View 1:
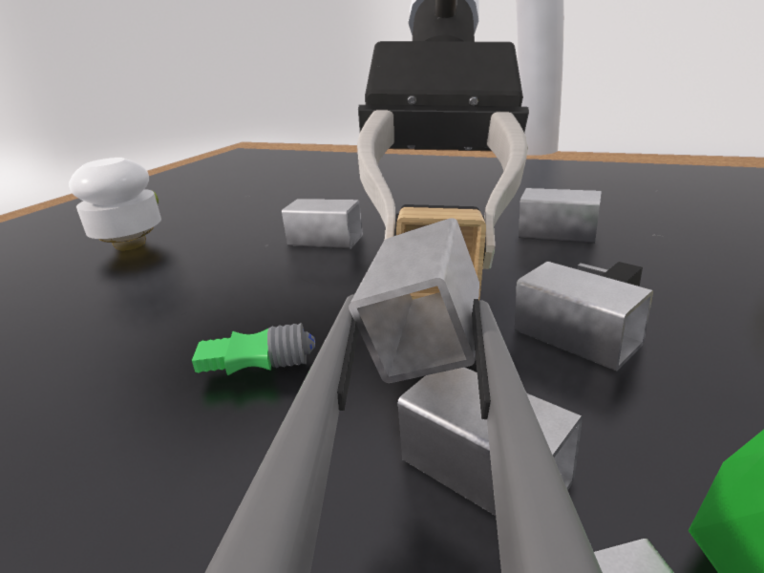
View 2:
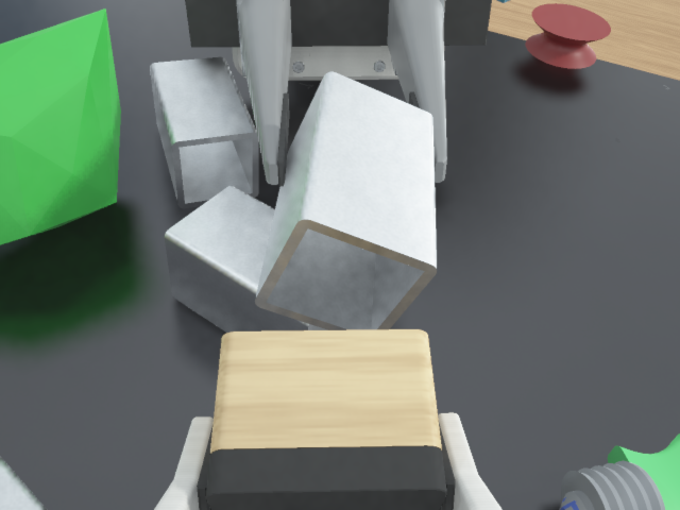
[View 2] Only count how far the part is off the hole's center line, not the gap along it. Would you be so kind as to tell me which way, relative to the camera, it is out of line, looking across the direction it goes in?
Toward the camera
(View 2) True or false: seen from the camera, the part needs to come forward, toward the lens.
False
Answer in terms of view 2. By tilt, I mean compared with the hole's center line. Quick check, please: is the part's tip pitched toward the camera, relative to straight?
Yes
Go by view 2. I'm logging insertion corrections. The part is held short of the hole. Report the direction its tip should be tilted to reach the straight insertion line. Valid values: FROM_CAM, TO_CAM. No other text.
FROM_CAM
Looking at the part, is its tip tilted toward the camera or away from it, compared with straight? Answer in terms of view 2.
toward
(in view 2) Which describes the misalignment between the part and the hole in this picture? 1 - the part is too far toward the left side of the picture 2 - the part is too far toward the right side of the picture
2
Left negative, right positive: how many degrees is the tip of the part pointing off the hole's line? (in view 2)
-6°
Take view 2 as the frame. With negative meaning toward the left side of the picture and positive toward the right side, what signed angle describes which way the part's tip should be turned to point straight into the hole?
+6°
